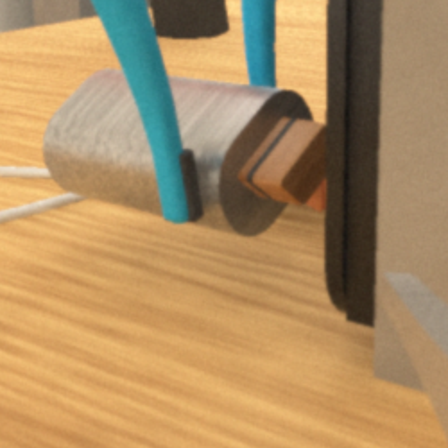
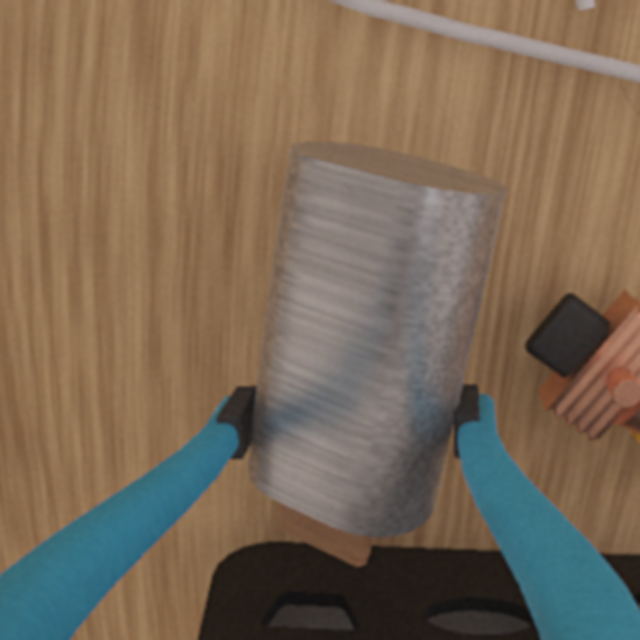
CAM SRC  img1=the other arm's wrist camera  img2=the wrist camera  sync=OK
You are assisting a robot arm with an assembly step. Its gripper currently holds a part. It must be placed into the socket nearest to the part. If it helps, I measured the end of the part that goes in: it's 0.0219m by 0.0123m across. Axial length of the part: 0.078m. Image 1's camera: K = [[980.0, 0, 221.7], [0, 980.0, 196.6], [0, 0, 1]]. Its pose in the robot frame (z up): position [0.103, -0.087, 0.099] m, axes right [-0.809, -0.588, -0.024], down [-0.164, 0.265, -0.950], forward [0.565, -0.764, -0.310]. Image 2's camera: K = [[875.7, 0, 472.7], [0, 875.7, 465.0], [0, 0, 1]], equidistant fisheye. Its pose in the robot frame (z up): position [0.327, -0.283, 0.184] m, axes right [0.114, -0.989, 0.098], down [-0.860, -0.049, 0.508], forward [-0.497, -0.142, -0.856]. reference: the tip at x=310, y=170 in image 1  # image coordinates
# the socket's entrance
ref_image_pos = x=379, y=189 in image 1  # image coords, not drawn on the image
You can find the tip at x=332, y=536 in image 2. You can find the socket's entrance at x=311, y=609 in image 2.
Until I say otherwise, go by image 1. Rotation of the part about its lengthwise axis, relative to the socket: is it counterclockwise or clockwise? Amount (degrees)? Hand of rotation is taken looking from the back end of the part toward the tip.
31° clockwise
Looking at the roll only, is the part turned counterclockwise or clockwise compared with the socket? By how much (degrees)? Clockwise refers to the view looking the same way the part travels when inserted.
31° clockwise
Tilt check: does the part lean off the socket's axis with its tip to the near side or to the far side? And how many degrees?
6° to the near side
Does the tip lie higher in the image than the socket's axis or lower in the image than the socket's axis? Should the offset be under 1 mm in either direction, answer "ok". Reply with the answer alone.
higher
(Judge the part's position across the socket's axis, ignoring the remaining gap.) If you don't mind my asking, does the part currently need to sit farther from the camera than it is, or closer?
closer
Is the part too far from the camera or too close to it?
Too far from the camera, by 4 mm.
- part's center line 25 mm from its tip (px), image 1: x=232, y=155
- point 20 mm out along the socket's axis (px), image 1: x=303, y=175
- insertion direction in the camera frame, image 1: [0.81, 0.16, -0.57]
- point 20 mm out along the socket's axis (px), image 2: x=312, y=537
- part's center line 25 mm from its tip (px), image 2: x=349, y=431
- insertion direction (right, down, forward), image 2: [-0.11, 0.86, 0.50]
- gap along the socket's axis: 21 mm
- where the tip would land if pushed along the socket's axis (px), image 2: x=330, y=611
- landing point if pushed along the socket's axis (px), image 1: x=388, y=183
